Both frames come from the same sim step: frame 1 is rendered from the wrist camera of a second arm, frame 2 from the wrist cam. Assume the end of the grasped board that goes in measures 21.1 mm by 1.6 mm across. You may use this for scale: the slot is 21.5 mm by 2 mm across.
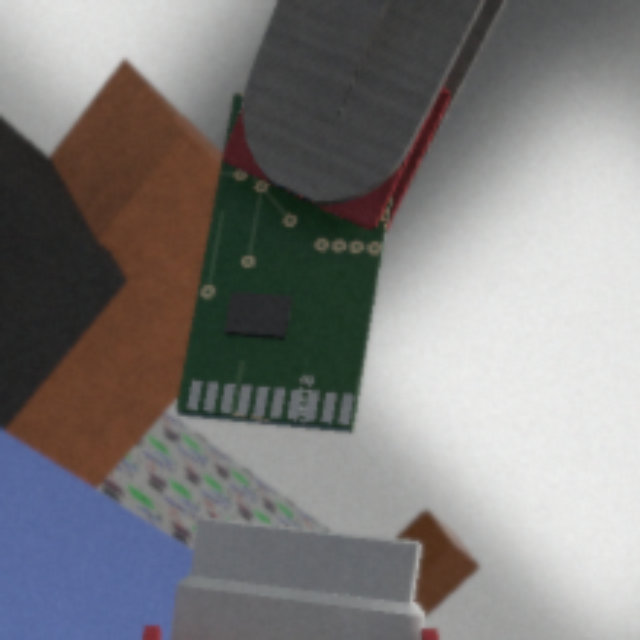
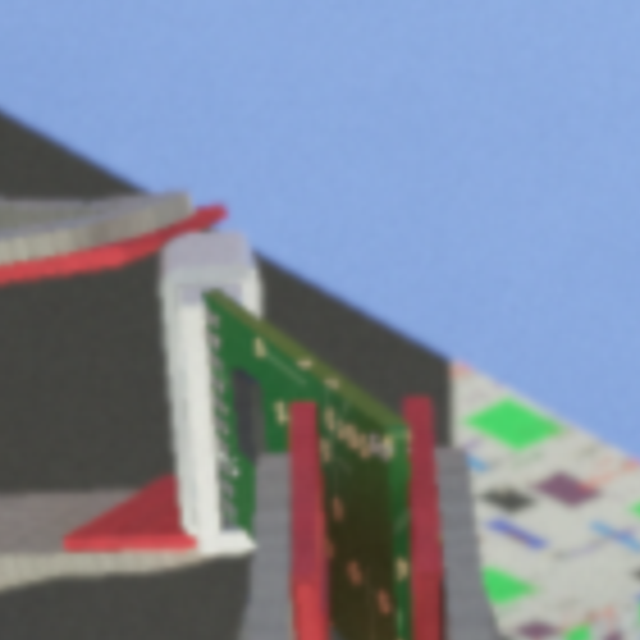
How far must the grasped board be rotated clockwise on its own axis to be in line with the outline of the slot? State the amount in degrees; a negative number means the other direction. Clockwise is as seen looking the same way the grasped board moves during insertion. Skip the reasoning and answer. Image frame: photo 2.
1
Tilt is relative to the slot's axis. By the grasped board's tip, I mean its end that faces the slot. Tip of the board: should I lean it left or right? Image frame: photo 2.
Right.
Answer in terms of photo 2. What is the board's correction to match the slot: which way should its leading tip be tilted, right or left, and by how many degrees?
Right, 16 degrees
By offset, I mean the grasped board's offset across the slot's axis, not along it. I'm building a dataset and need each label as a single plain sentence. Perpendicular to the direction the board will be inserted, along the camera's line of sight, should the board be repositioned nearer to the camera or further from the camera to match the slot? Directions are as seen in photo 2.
It should be repositioned further from the camera.
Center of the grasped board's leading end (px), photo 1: (263, 422)
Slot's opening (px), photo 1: (309, 529)
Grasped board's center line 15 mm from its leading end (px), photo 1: (284, 303)
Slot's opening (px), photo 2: (222, 431)
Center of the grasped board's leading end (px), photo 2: (220, 401)
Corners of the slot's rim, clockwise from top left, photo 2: (203, 326), (224, 324), (239, 531), (220, 532)
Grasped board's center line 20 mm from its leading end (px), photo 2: (297, 471)
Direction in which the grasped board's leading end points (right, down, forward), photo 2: [-0.32, -0.33, 0.89]
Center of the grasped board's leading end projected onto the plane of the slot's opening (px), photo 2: (216, 363)
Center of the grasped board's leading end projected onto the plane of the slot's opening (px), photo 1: (251, 522)
